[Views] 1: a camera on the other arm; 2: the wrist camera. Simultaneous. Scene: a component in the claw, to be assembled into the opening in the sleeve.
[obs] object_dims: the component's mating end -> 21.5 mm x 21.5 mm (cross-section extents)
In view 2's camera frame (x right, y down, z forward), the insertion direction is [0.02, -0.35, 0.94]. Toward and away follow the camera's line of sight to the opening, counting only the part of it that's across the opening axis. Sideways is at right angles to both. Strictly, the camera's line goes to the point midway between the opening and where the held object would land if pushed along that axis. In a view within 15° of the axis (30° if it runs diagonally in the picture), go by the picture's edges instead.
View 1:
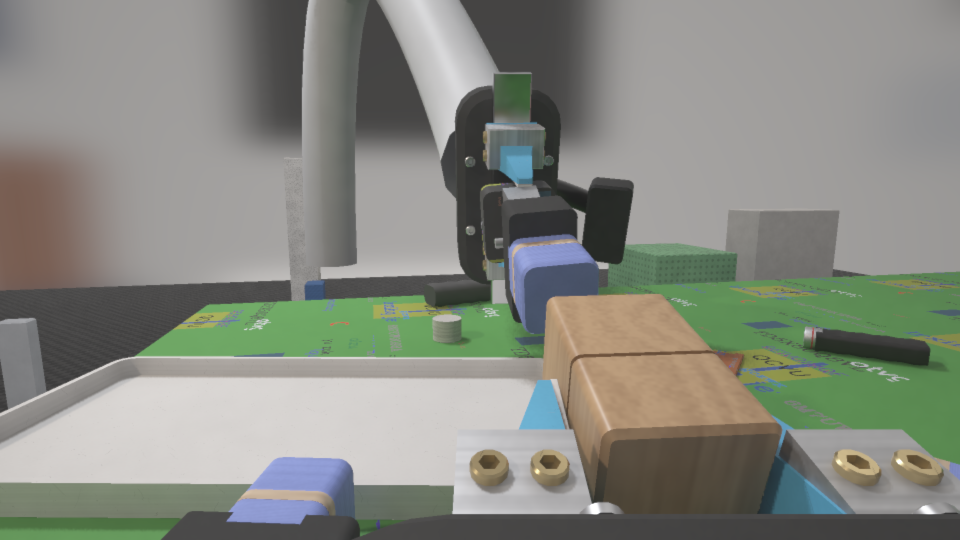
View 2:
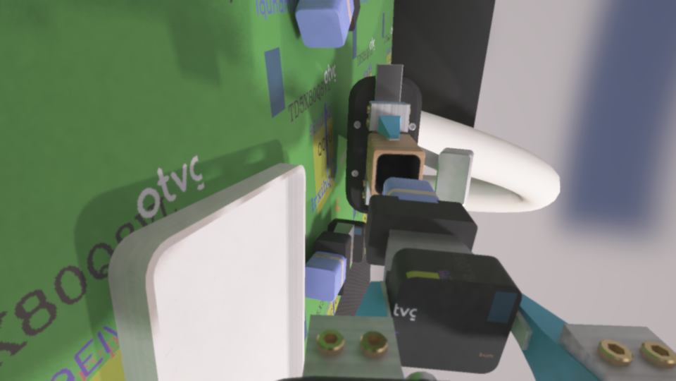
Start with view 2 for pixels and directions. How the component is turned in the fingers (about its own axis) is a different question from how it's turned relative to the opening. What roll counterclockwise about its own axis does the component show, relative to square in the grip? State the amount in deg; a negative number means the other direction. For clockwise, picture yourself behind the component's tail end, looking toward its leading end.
-4
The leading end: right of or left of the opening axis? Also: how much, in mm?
1.6 mm left
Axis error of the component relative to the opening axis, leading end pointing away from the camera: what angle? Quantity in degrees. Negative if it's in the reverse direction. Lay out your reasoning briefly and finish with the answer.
If it were straight, the component would be seen about 24° from end-on
It's seen about 25° from end-on
Its tail end leans 25 - 24 = 1° away from the camera, so its leading end points towards the camera
Answer: -1
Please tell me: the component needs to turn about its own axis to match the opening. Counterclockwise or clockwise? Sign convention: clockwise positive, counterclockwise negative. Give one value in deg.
-4
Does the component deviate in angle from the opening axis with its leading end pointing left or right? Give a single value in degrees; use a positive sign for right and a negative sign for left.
1
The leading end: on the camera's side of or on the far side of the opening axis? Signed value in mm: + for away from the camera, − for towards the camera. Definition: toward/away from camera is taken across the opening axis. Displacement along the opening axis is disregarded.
3.8
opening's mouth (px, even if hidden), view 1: [600, 346]
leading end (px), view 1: [561, 299]
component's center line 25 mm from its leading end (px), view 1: [542, 265]
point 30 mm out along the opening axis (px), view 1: [571, 290]
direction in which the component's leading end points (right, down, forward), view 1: [0.09, 0.38, -0.92]
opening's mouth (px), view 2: [397, 175]
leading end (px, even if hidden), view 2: [404, 199]
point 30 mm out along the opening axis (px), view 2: [406, 195]
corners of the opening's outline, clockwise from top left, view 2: [378, 154], [420, 155], [415, 195], [375, 193]
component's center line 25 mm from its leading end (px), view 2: [413, 225]
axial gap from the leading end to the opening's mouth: 24.2 mm
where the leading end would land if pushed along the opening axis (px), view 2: [397, 182]
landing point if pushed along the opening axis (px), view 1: [583, 345]
